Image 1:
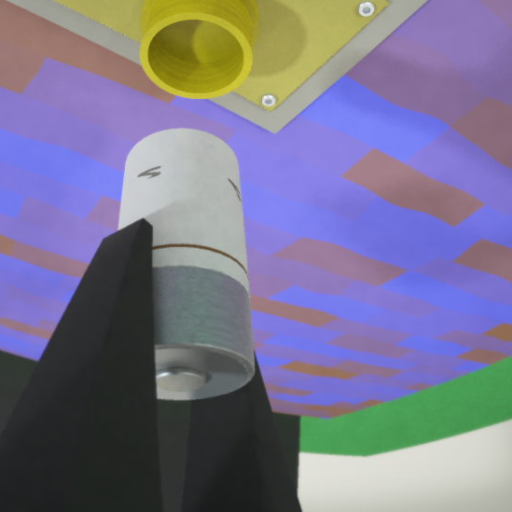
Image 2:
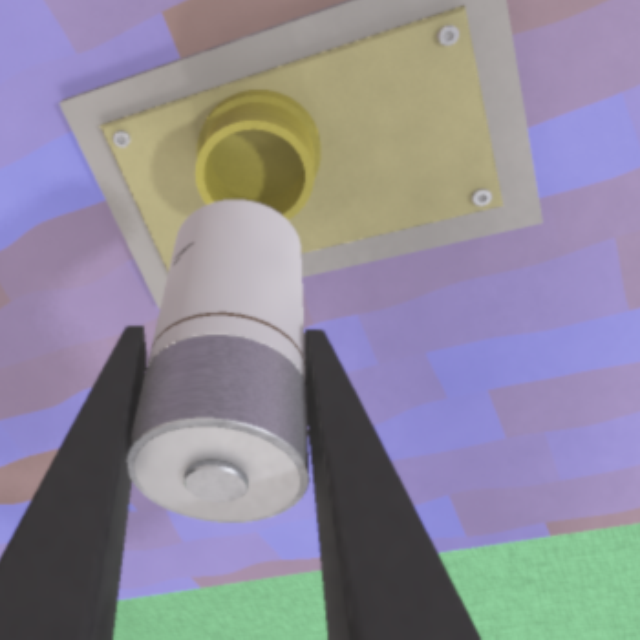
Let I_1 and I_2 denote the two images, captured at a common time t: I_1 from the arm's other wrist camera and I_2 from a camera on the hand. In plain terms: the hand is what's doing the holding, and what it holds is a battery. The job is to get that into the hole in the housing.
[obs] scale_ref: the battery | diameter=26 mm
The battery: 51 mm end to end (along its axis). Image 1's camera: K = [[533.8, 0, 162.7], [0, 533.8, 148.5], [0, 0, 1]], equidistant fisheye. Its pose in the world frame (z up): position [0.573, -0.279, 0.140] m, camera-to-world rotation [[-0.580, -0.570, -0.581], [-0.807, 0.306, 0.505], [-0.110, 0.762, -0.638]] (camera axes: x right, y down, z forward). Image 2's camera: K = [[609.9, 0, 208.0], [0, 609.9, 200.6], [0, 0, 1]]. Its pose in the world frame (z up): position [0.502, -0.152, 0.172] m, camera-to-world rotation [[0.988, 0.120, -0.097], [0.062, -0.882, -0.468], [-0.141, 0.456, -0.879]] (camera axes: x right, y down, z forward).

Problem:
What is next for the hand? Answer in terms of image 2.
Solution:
Swing the battery's tail end 3° to the left and 7° nearer to the camera, pivoting on its tip. Shift the battery 1 mm to the right and 1 mm further from the camera. Then push it straight in.
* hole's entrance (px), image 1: x=195, y=58
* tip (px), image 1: x=181, y=169
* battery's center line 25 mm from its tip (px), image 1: x=180, y=259
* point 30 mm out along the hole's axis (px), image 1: x=187, y=140
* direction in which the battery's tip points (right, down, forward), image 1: [0.03, -0.69, 0.73]
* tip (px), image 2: x=237, y=249
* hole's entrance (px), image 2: x=253, y=177
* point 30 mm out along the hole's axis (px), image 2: x=243, y=234
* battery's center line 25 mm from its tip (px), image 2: x=229, y=341
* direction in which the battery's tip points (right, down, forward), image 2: [0.10, -0.58, 0.81]
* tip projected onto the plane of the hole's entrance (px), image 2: x=252, y=173
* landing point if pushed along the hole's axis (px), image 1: x=193, y=61

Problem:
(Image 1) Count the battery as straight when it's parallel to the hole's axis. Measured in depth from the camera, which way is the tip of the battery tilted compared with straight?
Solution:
Away from the camera
